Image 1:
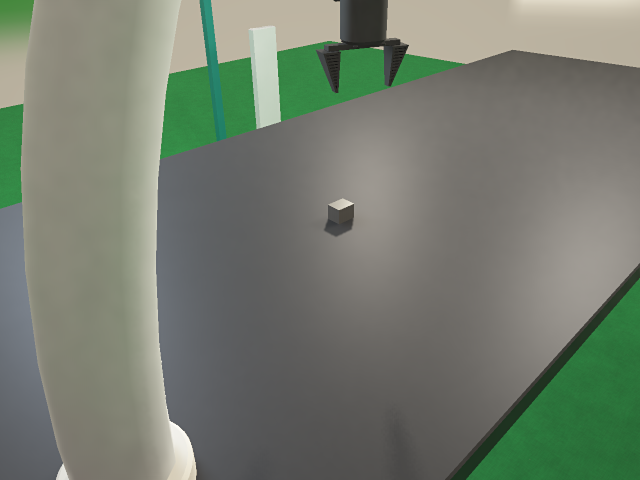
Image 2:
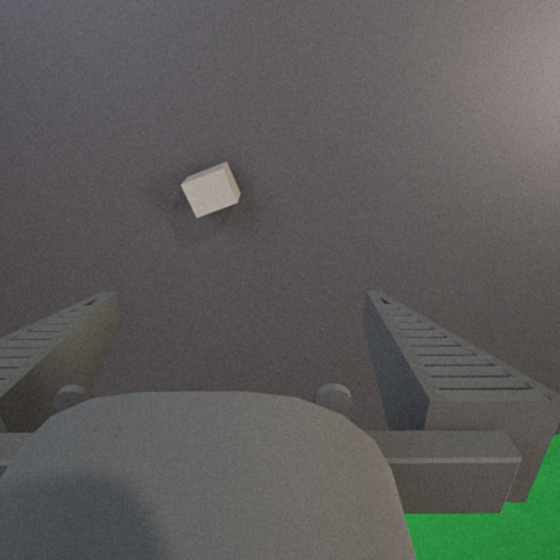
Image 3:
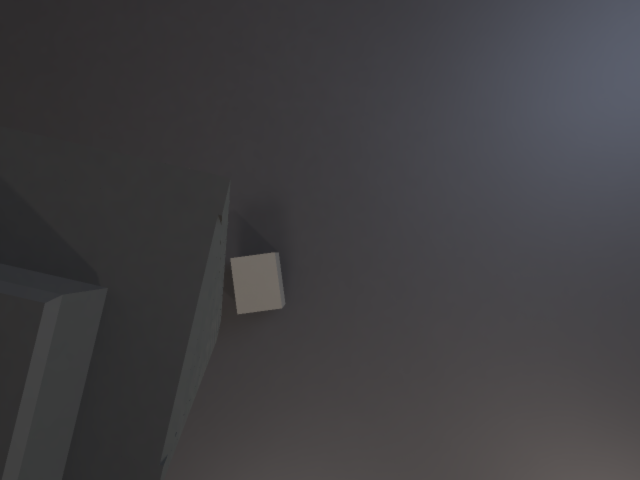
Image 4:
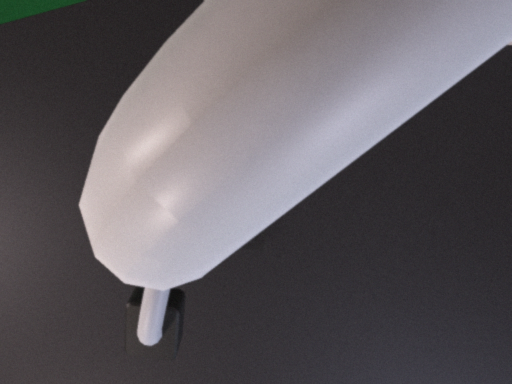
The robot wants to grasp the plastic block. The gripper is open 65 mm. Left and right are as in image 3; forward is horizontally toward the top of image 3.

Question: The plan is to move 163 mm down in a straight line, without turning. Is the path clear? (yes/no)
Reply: no
